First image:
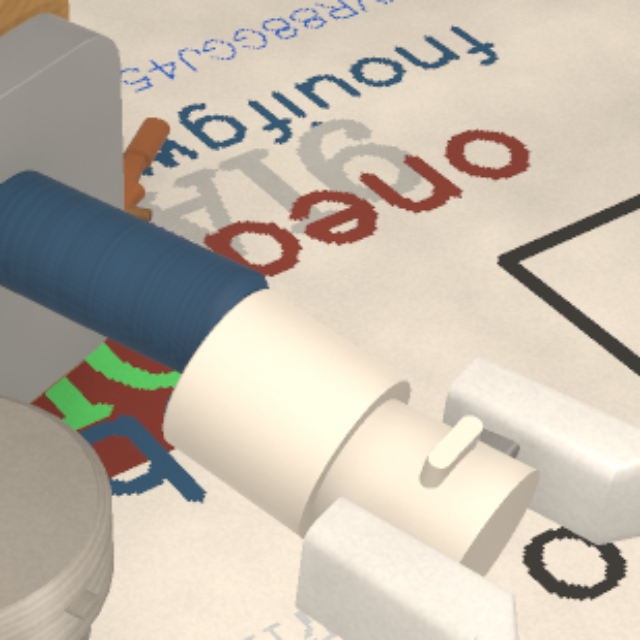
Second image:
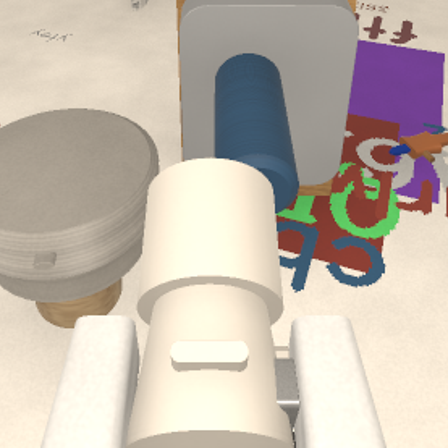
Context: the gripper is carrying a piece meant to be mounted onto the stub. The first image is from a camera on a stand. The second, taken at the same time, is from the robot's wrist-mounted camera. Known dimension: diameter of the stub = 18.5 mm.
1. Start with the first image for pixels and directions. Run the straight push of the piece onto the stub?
Not yet. Tilt the piece's tail end 9° up in the image and 10° toward the camera, pivoting on its leading end. Move the piece 5.6 mm up in the image and 8.4 mm away from the camera. Then slide it straight on.
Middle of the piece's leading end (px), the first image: x=219, y=365
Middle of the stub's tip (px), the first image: x=243, y=334
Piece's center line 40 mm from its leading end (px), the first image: x=450, y=525
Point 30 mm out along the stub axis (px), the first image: x=416, y=415
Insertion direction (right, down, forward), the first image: [-0.82, -0.34, 0.47]
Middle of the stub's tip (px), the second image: x=256, y=193
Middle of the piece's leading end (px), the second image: x=210, y=195
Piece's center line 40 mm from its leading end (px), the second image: x=209, y=411
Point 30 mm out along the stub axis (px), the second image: x=266, y=317
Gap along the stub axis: 2.9 mm
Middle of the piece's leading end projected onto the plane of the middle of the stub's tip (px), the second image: x=210, y=185
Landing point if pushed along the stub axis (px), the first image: x=203, y=357

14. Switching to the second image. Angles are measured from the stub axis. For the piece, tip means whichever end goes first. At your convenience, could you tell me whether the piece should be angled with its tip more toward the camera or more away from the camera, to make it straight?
Away

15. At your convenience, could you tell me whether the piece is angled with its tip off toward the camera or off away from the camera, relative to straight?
Toward
